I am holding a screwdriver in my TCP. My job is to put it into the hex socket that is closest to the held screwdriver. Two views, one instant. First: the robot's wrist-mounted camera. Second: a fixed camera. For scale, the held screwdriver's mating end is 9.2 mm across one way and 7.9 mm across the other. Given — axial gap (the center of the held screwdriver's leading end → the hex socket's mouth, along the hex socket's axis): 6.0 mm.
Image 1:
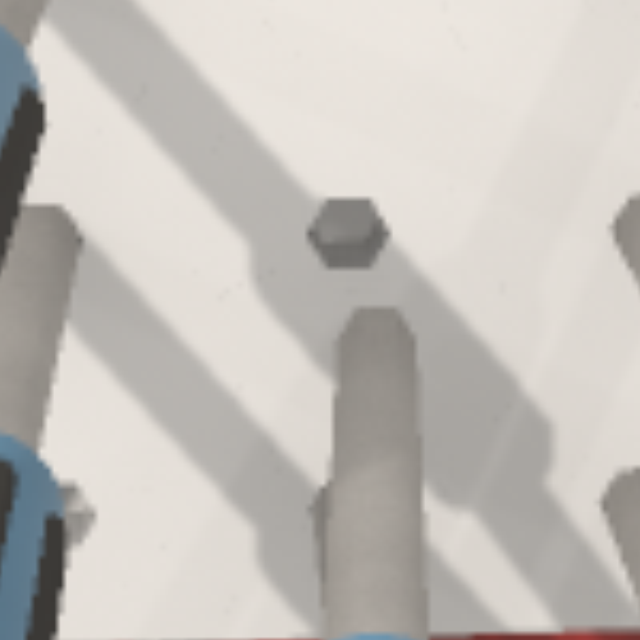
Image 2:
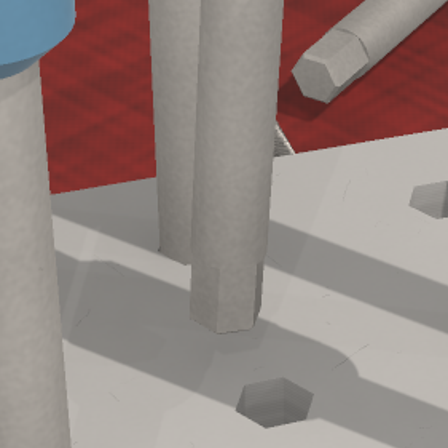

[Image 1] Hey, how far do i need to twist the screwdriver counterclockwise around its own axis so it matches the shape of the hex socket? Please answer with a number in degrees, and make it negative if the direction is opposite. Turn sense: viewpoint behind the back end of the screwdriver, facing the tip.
0
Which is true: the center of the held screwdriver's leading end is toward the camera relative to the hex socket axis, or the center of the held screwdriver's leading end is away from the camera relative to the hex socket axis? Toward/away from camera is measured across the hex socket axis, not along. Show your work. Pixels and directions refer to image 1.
Image 1: tip at [376, 338], hex socket at [348, 234]
Image 2: tip at [225, 316], hex socket at [274, 402]
Let g be the gap along the axis, d the offset away from image 1's camera, and s the offset to the right in image 1
s ≈ 1.0 mm
In image 1 it looks 12.4 mm out along the axis: 0.3 g + 0.95 d - 0.01 s = 12.4
In image 2 it looks 10.6 mm out along the axis: 0.78 g + 0.56 d - 0.29 s = 10.6
Solving: g = 5.9 mm, d = 11.2 mm
=> away
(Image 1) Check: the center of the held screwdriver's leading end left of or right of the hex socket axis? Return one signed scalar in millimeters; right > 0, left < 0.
1.0
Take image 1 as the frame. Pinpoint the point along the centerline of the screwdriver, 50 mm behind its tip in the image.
[376, 522]
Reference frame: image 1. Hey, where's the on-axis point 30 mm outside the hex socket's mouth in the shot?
[364, 320]
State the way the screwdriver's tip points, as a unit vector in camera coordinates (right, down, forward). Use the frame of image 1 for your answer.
[0.01, -0.37, 0.93]
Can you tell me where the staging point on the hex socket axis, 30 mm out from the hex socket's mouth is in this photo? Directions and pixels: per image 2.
[273, 194]
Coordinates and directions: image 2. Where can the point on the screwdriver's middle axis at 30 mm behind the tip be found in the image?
[236, 102]
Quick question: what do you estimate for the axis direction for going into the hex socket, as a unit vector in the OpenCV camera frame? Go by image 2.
[-0.05, 0.81, 0.59]
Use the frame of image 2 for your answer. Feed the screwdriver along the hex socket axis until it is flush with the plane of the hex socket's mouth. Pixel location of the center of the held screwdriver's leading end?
[226, 355]
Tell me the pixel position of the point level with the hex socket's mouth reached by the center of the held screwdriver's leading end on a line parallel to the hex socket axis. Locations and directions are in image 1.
[373, 320]
